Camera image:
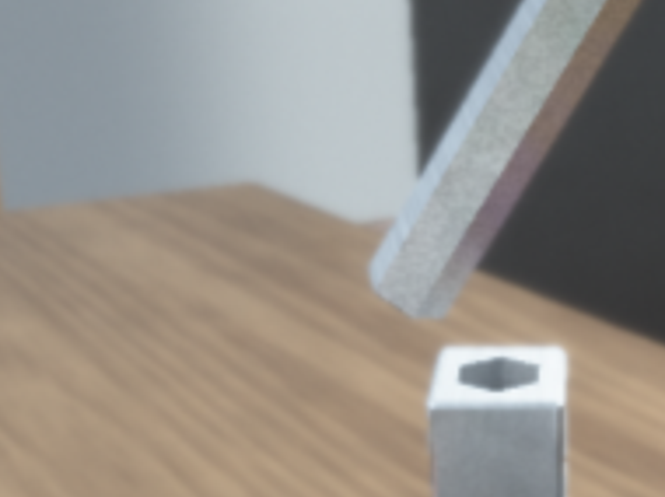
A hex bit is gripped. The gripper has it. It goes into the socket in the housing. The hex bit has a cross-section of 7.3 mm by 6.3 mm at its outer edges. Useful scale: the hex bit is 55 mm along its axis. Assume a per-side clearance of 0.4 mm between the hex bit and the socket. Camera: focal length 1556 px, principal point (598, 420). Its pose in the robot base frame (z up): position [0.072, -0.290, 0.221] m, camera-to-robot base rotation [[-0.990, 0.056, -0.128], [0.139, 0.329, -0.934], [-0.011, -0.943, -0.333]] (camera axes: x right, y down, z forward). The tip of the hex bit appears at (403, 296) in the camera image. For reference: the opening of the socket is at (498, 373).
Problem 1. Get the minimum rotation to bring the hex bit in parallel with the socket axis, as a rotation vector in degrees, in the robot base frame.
[8, 30, -3]
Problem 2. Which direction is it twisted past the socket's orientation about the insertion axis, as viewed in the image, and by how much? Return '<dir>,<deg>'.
counterclockwise,18
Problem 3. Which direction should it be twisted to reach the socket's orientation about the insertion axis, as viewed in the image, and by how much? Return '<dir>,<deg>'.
clockwise,18
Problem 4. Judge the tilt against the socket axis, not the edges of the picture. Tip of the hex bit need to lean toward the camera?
Yes
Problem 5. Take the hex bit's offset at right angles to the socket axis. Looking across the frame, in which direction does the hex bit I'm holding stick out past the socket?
To the left.
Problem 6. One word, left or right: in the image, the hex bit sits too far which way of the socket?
left
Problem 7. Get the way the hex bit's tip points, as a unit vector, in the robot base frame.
[0.50, -0.21, -0.84]
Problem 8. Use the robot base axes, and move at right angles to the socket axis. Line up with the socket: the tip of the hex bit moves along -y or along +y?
-y
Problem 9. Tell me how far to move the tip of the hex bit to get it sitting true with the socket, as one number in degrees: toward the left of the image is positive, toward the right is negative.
-31°
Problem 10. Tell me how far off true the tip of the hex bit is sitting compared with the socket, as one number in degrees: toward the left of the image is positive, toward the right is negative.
31°
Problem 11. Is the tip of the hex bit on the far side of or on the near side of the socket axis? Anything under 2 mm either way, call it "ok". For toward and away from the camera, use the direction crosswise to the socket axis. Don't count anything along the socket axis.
Near side
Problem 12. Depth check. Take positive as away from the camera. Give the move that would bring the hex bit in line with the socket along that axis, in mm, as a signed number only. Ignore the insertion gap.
+5
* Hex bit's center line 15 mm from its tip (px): (495, 143)
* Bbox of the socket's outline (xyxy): [456, 356, 540, 391]
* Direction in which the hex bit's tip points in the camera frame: [-0.52, 0.75, 0.41]
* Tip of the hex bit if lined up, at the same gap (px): (495, 272)
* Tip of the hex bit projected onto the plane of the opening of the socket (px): (409, 401)
